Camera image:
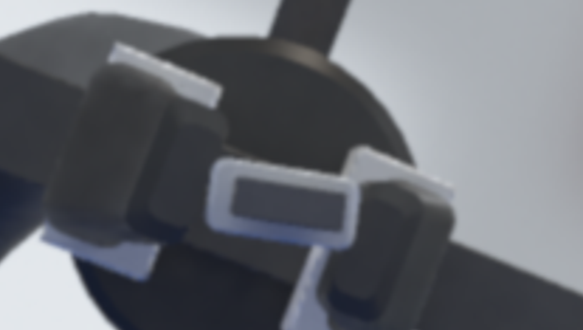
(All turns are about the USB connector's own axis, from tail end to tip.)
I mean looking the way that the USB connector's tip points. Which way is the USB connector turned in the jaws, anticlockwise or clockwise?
clockwise

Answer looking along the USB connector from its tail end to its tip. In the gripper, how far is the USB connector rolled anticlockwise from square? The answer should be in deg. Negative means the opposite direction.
-13.4
